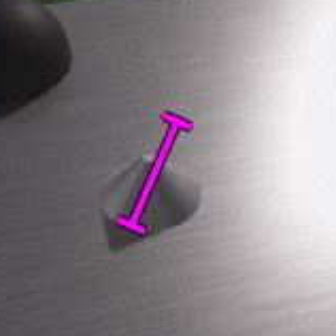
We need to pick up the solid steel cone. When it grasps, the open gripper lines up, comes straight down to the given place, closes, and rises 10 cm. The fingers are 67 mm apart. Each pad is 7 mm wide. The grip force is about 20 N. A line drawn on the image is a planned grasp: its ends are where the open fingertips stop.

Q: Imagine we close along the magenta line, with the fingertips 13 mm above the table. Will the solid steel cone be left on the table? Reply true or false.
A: true
